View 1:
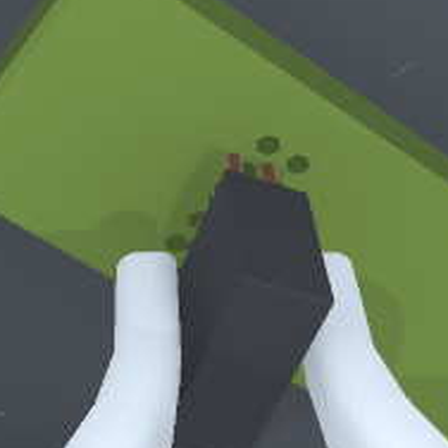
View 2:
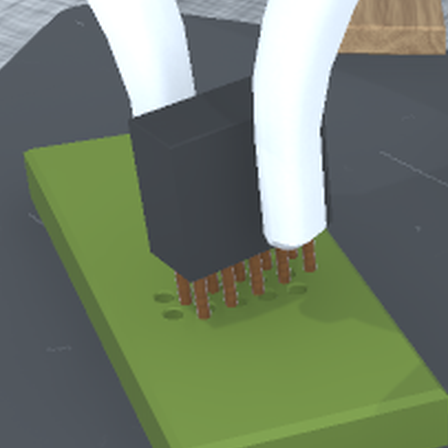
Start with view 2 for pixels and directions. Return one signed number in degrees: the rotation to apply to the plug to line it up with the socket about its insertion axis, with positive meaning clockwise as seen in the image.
16
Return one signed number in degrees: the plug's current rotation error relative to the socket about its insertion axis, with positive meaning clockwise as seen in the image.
-16
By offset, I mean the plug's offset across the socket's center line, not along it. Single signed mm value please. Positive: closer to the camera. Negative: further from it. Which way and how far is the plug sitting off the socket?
-1
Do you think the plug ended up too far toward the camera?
No
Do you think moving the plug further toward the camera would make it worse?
No
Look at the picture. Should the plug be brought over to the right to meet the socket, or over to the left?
left
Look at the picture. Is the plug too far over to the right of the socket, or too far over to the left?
right
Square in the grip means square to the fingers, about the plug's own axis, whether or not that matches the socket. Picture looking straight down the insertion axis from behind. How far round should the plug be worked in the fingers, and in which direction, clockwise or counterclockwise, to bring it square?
20° counterclockwise
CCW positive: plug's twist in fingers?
-20°
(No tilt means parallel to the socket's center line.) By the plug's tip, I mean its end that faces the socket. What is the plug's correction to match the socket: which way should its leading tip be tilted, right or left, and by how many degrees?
Left, 3 degrees
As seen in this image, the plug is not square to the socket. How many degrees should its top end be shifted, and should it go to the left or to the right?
3 degrees, to the right
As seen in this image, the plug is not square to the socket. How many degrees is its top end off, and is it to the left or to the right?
3 degrees, to the left
